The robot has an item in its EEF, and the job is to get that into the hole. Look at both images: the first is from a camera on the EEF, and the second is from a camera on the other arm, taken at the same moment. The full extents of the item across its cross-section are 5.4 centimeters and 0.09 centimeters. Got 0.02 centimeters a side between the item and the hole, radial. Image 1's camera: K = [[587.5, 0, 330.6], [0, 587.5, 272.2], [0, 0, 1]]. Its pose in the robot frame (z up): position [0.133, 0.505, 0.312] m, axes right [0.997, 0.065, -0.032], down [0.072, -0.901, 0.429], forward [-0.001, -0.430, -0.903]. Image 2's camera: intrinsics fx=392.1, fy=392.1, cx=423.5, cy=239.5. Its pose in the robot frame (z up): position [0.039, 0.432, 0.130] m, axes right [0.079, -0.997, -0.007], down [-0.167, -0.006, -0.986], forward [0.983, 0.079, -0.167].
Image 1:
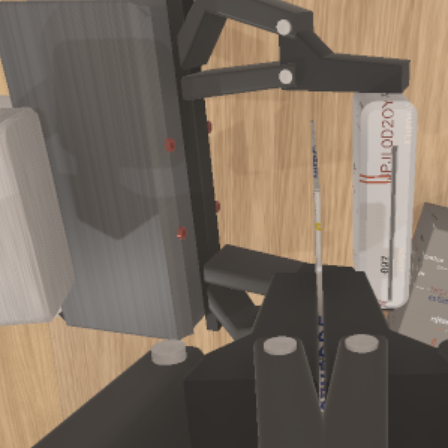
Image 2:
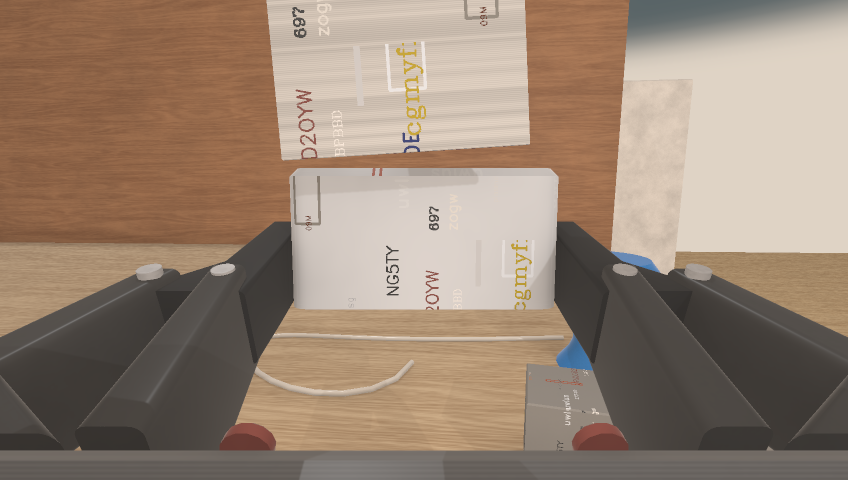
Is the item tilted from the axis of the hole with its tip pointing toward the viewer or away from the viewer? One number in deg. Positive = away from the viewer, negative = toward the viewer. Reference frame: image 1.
+3
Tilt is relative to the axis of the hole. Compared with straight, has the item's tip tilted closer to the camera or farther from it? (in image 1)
Farther from the camera.
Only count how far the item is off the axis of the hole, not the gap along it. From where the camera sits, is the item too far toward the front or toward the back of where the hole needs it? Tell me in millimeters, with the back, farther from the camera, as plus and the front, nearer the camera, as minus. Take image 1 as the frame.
-13.1 mm
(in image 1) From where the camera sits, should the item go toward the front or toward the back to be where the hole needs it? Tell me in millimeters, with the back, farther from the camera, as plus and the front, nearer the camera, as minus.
+13.1 mm
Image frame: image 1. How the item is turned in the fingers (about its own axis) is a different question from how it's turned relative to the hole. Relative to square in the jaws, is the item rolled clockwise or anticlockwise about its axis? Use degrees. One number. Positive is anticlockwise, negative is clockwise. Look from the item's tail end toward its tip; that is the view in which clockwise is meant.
0
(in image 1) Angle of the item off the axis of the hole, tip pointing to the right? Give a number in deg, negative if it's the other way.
-1
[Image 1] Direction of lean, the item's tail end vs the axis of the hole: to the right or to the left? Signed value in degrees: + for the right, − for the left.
+1
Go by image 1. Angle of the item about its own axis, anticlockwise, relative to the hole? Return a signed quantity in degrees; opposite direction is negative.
0
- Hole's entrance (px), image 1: (392, 228)
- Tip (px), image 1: (315, 207)
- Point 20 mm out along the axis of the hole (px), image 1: (400, 253)
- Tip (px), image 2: (405, 152)
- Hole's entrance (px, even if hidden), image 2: (440, 170)
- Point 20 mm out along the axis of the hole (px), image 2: (440, 97)
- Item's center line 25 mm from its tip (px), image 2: (397, 32)
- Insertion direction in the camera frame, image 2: [0.00, 0.99, 0.10]
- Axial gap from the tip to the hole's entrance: 2.0 mm
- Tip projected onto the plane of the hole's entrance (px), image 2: (405, 161)
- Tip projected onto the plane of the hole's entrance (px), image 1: (314, 205)
